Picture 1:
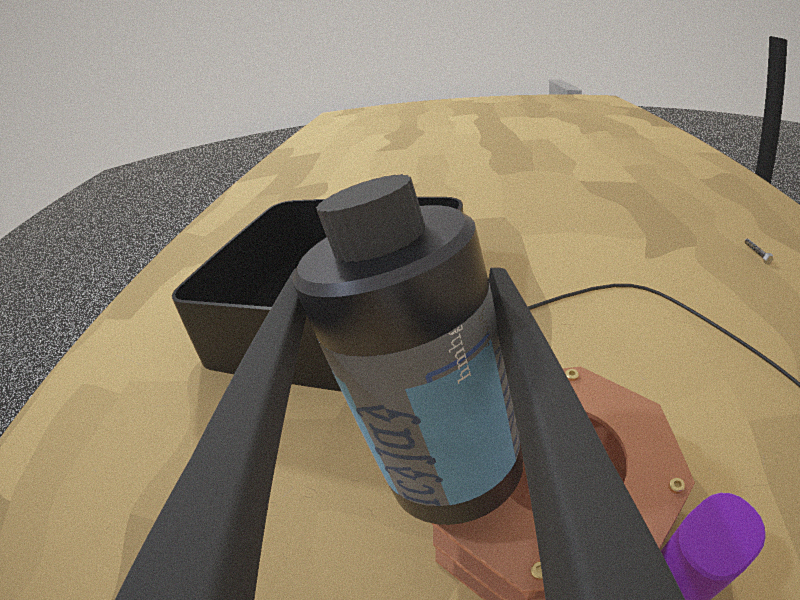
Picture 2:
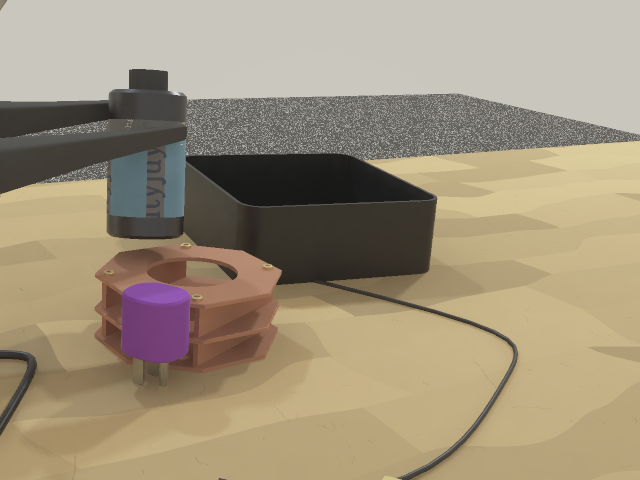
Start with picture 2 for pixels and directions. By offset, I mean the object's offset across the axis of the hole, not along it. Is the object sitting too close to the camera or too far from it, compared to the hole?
Too far

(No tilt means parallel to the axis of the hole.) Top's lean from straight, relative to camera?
11.1° away from the camera.

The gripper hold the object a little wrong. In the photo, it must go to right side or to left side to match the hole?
Right side
